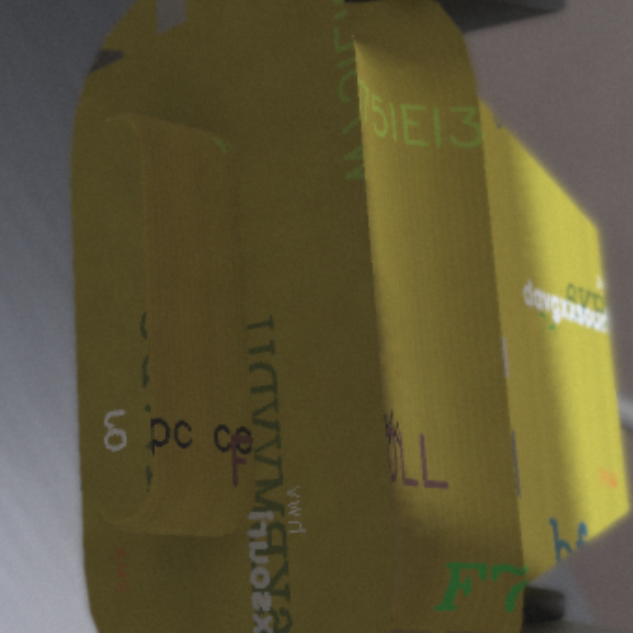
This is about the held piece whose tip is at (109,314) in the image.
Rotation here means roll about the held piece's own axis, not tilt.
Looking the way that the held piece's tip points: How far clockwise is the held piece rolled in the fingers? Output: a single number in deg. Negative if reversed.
+9

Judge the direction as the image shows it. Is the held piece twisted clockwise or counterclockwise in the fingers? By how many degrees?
Counterclockwise, 9°
